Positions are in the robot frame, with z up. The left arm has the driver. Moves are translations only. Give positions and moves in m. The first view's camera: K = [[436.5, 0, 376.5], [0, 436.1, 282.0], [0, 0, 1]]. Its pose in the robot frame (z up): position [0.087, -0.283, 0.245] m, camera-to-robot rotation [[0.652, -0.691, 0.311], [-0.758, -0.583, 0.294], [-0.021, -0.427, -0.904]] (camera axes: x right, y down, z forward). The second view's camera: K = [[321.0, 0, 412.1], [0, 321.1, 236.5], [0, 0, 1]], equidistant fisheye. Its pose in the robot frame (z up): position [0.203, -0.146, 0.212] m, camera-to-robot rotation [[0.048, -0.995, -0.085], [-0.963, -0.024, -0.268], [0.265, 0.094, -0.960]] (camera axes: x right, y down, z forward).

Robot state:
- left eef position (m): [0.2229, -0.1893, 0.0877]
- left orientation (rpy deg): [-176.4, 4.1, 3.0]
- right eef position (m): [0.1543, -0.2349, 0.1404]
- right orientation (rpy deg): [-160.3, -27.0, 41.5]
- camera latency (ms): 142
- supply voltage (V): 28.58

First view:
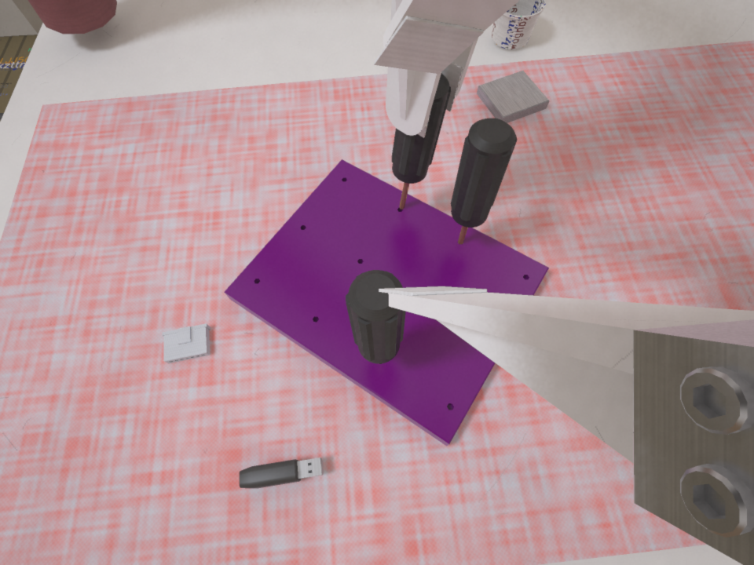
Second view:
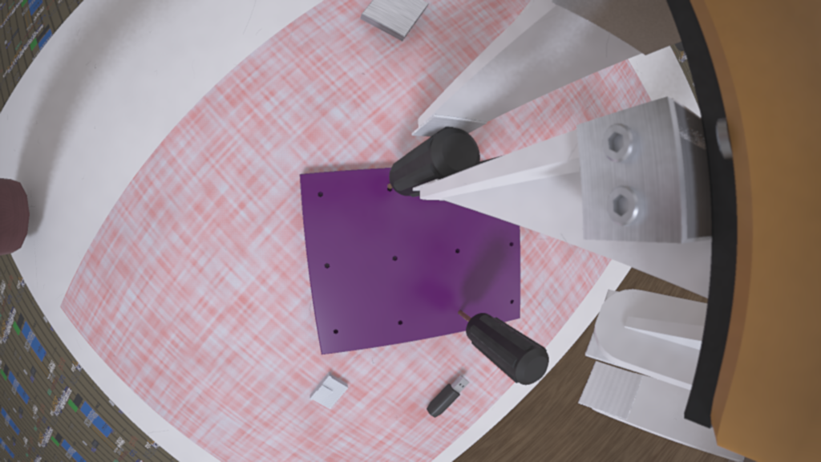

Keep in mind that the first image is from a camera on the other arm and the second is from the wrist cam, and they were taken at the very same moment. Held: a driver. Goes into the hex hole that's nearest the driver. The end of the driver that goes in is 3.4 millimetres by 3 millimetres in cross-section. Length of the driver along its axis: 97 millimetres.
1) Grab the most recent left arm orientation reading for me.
[-176.4, 4.1, 3.0]
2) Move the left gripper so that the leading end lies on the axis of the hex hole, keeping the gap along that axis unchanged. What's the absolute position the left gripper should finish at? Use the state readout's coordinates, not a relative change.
[0.2211, -0.1895, 0.0877]
